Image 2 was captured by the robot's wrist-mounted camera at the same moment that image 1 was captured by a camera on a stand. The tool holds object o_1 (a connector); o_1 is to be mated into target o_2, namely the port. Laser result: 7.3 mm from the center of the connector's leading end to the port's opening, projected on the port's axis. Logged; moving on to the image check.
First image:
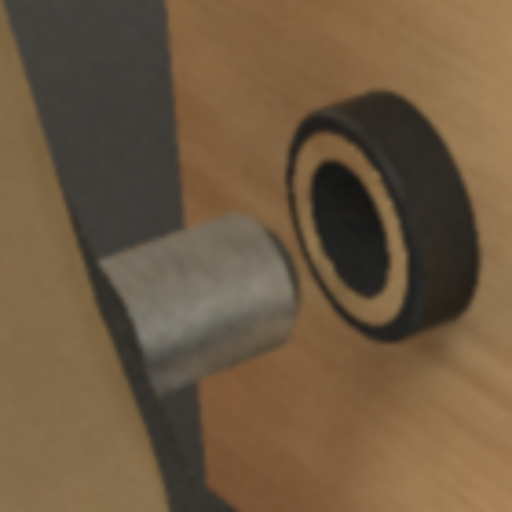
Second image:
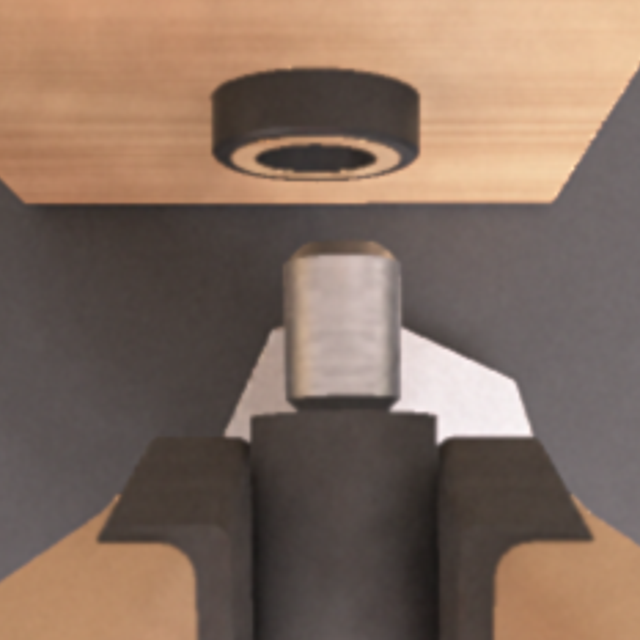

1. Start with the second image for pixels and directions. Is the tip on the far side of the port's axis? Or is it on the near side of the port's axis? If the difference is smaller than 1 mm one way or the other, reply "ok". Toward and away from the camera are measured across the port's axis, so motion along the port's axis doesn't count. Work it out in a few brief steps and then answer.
The second image: tip at (341, 247), port at (315, 158)
The first image: tip at (273, 273), port at (350, 228)
Let g be the gap along the axis, d the offset away from the second image's camera, and s the offset to the right in the second image
s ≈ 2.1 mm
In the second image it looks 7.1 mm out along the axis: 0.97 g + 0.24 d = 7.1
In the first image it looks 1.0 mm across the axis (down is positive): 0.84 d + 0.54 s = 1.0
Solving: g = 7.4 mm, d = -0.2 mm
Final answer: ok
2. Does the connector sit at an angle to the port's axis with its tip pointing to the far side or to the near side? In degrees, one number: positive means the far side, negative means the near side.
0
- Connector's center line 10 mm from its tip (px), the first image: (141, 323)
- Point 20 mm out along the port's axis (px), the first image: (88, 325)
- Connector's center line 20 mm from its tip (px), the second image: (344, 488)
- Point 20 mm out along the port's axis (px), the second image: (316, 400)
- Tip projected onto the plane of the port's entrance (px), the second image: (341, 158)
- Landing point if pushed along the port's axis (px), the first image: (366, 238)
